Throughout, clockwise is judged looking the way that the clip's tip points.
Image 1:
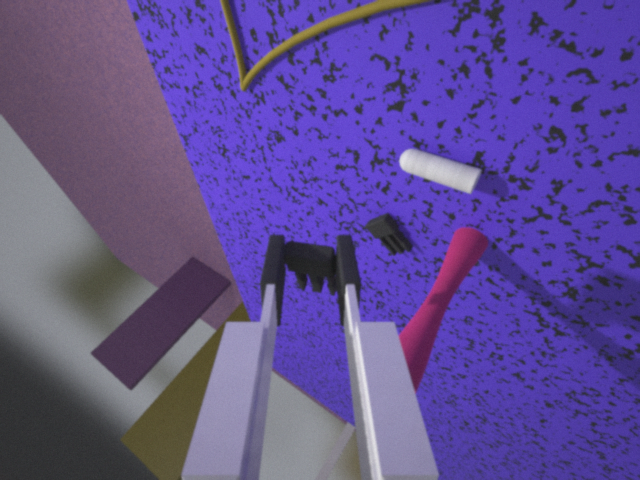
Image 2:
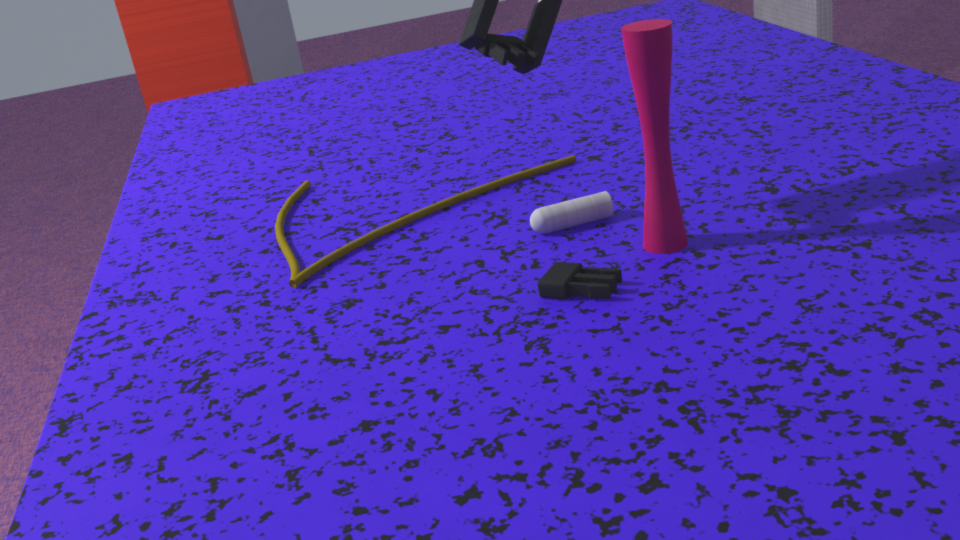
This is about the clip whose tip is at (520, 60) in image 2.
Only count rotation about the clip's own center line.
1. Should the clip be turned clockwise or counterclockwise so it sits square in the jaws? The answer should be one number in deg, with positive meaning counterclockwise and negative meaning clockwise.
+16
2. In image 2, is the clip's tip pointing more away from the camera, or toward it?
toward
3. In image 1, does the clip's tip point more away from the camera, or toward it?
away
